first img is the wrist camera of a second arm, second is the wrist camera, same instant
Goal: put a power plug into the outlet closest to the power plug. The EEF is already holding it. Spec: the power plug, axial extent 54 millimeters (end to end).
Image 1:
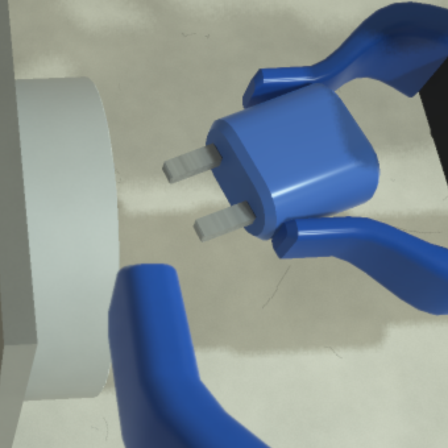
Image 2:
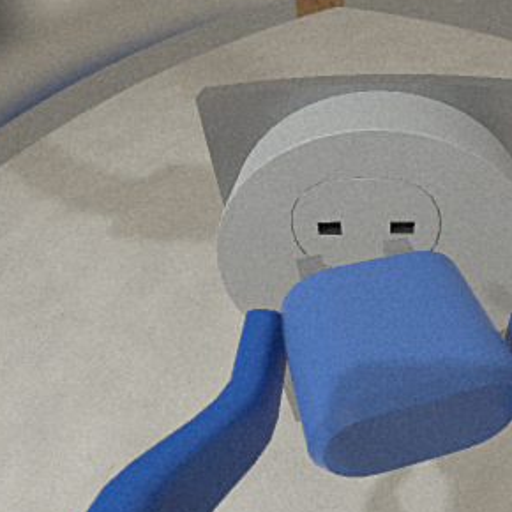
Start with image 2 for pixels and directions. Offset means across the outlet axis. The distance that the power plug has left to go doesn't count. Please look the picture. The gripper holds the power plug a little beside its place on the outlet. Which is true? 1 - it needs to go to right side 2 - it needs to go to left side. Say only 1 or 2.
1

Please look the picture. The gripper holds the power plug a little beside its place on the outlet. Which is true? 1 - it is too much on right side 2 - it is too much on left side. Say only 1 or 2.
2

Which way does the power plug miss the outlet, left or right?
left

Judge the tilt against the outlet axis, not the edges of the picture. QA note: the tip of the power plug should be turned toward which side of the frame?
Right

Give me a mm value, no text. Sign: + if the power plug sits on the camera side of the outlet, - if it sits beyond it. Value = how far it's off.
12

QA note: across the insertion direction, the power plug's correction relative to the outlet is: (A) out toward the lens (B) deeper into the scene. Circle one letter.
B

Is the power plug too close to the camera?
Yes.

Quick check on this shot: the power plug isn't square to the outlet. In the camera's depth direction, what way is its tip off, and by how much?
Away from the camera, 7.4°

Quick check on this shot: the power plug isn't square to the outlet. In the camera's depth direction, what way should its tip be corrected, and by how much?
Toward the camera, 7.4°

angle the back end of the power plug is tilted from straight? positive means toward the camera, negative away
+7.4°
